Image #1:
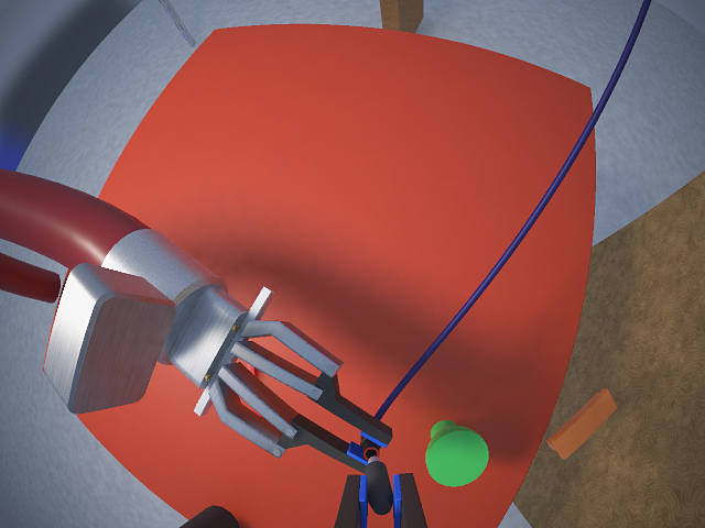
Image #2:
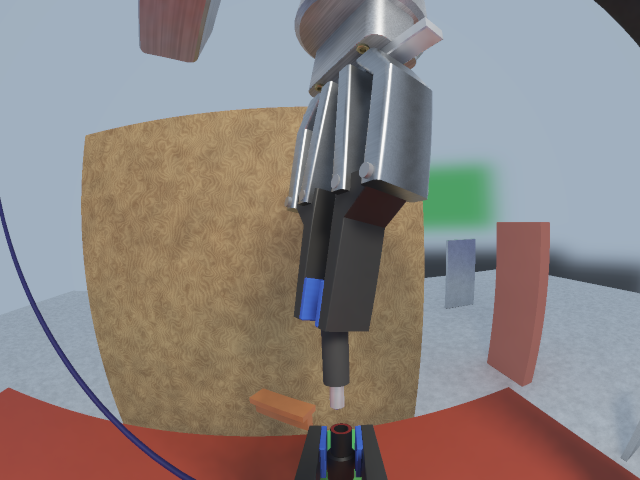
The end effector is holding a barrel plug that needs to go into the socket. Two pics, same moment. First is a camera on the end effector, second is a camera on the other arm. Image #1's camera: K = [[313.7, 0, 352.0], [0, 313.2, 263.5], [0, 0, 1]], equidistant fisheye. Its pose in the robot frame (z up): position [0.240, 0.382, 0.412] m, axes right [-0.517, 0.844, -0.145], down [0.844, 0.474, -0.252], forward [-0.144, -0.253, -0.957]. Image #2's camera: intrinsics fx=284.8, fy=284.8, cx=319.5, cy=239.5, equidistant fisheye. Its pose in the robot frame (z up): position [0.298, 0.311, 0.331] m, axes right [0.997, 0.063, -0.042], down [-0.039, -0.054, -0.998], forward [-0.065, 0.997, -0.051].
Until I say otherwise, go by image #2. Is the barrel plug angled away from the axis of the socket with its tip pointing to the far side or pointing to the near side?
near side
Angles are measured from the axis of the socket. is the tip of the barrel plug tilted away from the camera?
no
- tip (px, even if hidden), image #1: [374, 460]
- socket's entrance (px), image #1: [371, 454]
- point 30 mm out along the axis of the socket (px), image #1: [372, 481]
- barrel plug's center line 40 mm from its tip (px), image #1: [381, 503]
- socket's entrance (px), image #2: [341, 428]
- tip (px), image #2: [337, 407]
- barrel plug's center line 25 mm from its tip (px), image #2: [335, 347]
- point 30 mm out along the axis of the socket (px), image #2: [340, 360]
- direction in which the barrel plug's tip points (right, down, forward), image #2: [0.04, 0.99, -0.12]
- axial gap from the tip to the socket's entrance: 9.8 mm
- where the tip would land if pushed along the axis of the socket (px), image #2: [337, 427]
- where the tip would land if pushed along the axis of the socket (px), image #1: [373, 452]
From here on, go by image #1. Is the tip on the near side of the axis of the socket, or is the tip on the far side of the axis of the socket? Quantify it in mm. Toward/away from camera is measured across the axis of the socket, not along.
near side, 0.9 mm
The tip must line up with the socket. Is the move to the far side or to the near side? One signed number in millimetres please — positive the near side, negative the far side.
-0.9
